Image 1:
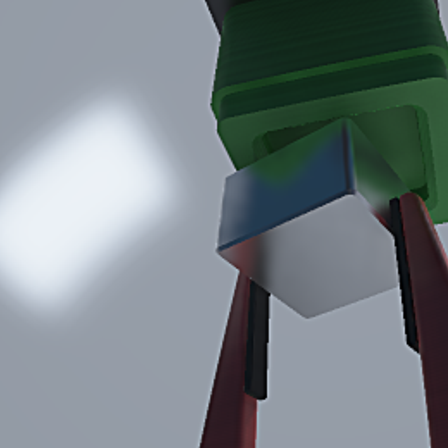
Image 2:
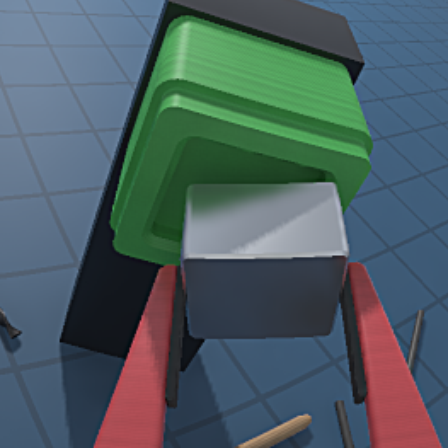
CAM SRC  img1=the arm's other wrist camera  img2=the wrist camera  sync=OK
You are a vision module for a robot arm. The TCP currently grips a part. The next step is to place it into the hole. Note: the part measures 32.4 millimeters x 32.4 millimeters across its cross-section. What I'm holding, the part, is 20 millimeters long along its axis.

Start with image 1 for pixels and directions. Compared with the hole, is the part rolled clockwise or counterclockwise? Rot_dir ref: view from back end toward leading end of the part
Counterclockwise

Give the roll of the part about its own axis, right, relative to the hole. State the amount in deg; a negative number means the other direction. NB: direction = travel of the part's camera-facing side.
-20

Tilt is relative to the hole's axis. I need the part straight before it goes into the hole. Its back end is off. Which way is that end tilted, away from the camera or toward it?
Toward the camera.
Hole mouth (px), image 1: [351, 176]
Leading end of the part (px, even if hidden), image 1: [324, 190]
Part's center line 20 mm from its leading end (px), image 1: [326, 264]
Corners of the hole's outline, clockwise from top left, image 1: [258, 140], [416, 109], [430, 207], [299, 230]
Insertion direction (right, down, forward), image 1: [-0.05, -0.75, 0.66]
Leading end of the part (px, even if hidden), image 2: [260, 230]
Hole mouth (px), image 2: [235, 212]
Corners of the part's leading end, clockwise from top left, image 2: [189, 184], [334, 181], [321, 267], [196, 269]
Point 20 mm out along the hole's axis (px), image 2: [236, 278]
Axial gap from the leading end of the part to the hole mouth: 3.2 mm
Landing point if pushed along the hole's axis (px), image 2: [260, 221]
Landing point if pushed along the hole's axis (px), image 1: [323, 179]
